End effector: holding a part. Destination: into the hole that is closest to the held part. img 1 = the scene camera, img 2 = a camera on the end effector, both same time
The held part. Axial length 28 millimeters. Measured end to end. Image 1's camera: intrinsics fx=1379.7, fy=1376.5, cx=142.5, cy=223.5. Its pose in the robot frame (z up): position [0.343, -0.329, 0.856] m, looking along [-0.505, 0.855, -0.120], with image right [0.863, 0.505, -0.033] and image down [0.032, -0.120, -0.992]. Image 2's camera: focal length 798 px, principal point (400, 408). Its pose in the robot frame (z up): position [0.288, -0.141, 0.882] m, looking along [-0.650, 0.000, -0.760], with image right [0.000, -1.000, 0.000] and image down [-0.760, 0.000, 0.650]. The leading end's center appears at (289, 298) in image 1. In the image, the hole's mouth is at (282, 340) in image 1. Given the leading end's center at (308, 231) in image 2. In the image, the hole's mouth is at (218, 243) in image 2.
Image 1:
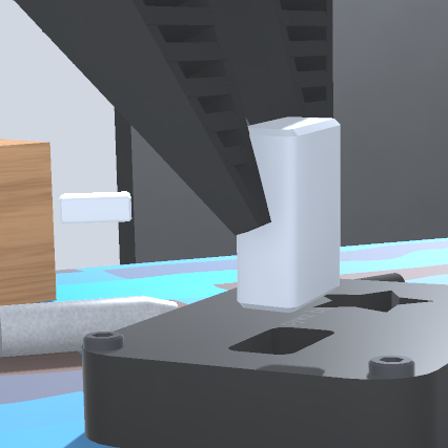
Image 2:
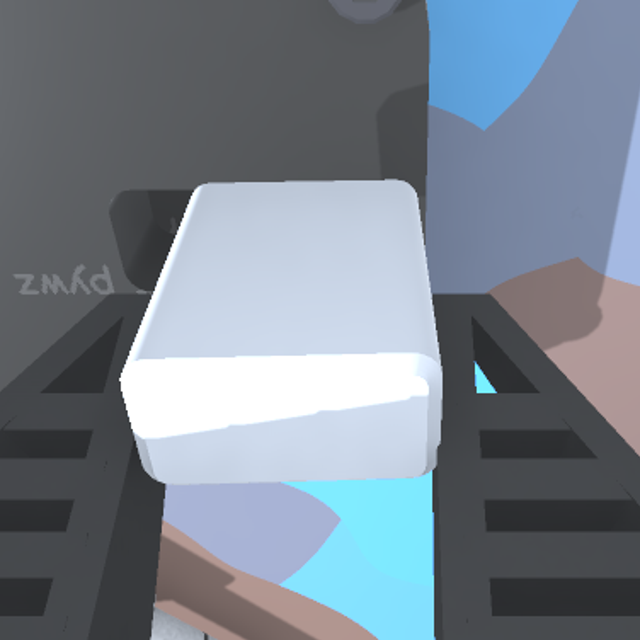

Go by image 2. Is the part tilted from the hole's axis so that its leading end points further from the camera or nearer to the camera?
further
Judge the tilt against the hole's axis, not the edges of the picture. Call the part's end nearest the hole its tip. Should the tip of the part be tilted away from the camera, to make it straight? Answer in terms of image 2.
No
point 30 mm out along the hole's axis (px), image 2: (149, 441)
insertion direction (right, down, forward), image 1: [0.03, 0.99, 0.12]
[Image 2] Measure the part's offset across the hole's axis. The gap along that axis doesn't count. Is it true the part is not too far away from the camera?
Yes
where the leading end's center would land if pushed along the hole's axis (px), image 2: (316, 186)
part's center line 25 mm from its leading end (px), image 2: (289, 404)
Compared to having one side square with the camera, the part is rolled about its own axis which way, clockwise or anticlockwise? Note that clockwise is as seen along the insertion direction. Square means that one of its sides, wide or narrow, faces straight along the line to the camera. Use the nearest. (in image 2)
anticlockwise
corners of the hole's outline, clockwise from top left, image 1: (222, 349), (276, 326), (339, 331), (288, 355)
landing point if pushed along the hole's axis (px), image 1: (290, 355)
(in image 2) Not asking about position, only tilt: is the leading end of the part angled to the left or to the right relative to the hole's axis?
left
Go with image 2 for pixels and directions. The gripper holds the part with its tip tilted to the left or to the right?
The tip is tilted to the left.
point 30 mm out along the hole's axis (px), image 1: (278, 161)
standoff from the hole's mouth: 9 mm
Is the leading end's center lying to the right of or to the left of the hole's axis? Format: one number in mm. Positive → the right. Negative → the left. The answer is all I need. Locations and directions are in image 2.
8
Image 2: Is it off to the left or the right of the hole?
right
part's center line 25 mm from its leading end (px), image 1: (289, 141)
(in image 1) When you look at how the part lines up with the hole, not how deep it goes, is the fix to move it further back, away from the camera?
Yes
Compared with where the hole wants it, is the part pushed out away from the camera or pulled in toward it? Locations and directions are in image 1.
Pulled in
